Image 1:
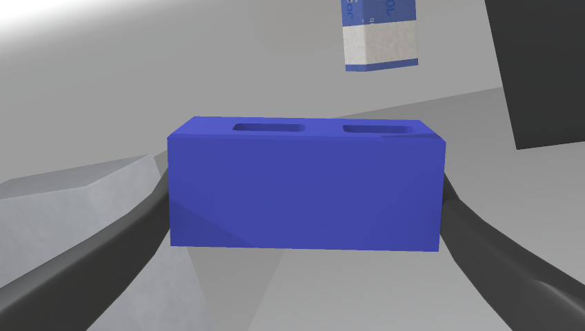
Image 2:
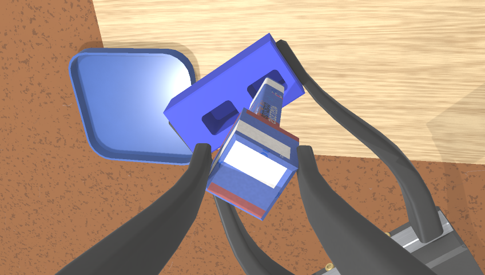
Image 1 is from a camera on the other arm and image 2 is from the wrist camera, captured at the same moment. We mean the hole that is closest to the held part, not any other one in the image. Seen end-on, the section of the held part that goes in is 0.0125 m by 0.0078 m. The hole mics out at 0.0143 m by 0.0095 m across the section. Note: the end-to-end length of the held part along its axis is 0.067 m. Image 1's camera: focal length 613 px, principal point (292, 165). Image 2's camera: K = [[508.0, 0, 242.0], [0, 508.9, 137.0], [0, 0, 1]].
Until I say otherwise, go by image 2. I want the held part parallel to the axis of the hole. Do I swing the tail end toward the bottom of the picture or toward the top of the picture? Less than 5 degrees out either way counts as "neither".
neither
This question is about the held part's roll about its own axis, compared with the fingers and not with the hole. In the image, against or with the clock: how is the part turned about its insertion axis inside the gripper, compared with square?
with the clock
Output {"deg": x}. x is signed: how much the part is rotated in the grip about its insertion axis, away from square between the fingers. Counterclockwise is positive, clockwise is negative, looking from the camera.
{"deg": -28}
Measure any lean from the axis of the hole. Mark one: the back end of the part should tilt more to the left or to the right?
right
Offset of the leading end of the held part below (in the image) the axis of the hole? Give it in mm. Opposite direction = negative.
-0.2
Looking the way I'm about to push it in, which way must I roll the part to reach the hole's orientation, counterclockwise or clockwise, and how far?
Clockwise, 27°.
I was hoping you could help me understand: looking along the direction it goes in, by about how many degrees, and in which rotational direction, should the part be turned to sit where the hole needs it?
27° clockwise
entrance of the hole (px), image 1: (379, 129)
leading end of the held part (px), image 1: (381, 68)
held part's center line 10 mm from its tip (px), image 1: (378, 15)
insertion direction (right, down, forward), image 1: [-0.01, 0.98, 0.22]
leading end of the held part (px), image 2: (267, 95)
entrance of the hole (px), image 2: (267, 88)
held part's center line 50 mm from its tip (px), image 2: (255, 151)
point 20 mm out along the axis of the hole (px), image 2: (268, 101)
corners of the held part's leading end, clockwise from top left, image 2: (266, 75), (285, 86), (268, 114), (250, 104)
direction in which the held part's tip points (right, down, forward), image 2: [0.11, -0.38, 0.92]
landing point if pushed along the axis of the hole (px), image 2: (266, 87)
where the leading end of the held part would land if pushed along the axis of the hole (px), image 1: (379, 128)
